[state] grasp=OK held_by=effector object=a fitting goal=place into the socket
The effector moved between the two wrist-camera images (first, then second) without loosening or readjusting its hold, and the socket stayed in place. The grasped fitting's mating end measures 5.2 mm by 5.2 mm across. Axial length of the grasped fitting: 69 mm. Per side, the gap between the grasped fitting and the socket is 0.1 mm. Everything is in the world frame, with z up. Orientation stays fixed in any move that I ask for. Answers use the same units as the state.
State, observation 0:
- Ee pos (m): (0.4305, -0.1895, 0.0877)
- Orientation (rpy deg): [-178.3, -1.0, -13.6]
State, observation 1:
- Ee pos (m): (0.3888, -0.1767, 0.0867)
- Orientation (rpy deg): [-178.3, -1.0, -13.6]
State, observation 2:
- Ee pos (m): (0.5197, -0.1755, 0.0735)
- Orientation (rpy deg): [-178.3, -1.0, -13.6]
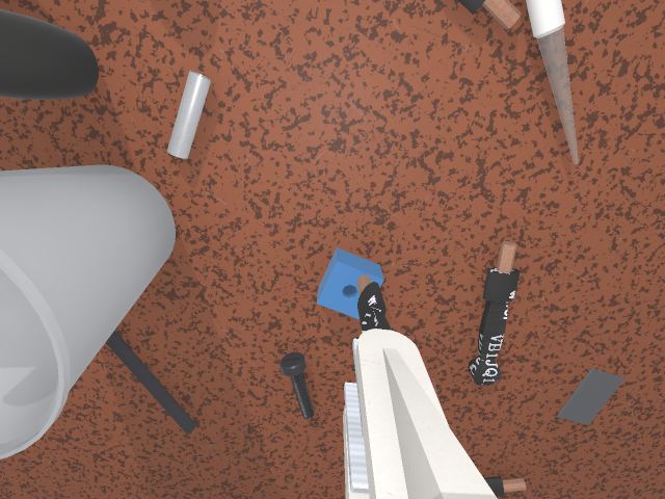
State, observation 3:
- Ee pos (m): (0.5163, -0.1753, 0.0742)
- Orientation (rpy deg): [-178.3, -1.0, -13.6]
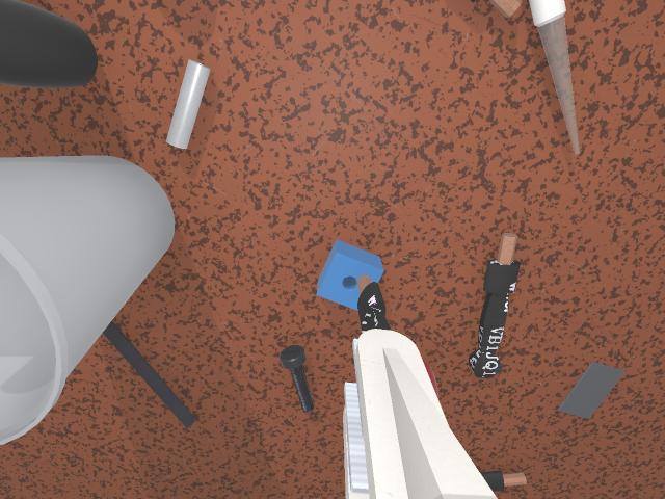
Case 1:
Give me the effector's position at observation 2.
(0.5197, -0.1755, 0.0735)
